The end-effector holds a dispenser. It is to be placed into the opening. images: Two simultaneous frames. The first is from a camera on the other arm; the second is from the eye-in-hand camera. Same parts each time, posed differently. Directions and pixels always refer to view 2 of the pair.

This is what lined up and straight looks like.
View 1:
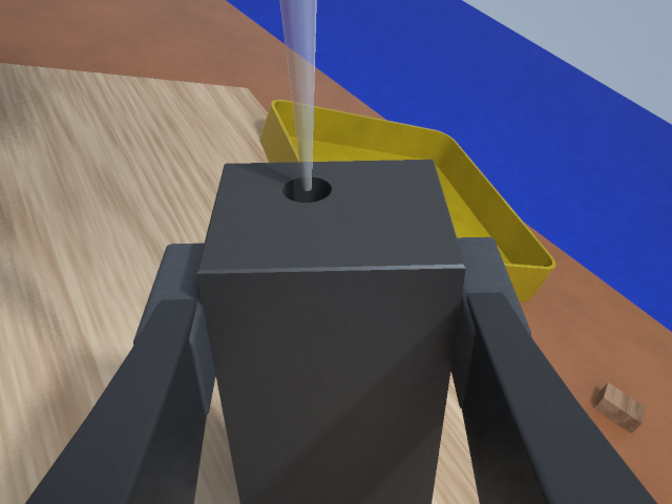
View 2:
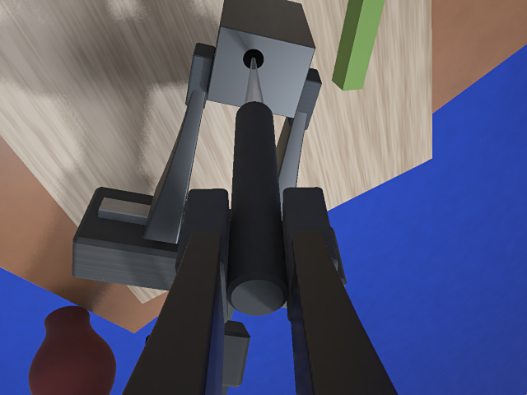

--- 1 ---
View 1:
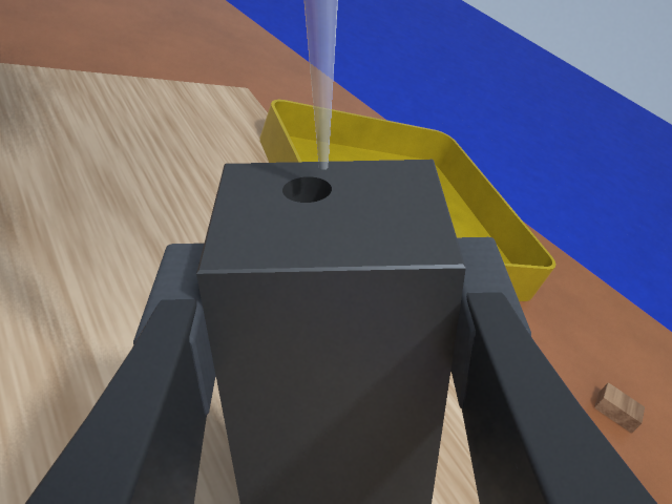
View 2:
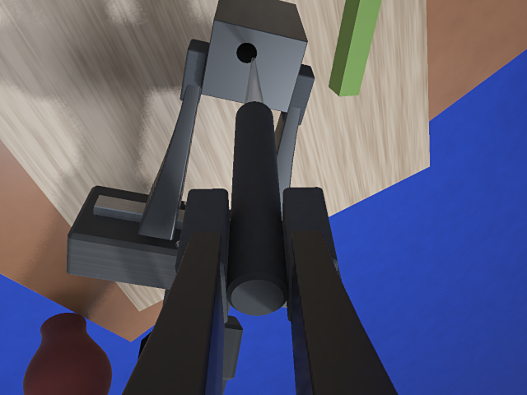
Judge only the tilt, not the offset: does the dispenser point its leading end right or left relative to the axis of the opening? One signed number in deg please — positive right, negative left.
0
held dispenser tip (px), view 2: [253, 59]

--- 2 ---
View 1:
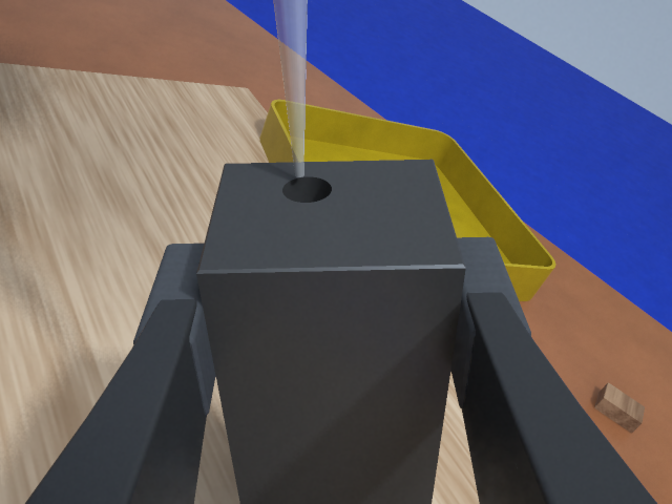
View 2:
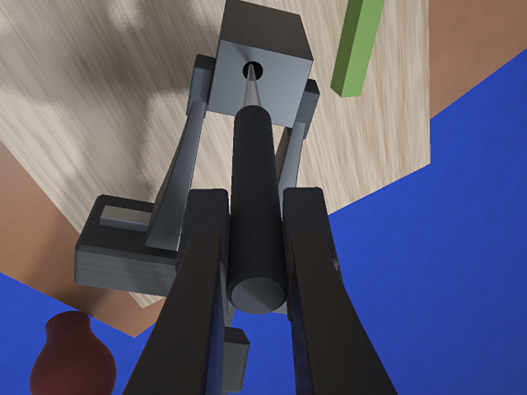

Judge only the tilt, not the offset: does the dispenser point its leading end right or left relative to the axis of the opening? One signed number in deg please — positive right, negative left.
0
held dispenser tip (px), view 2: [251, 65]
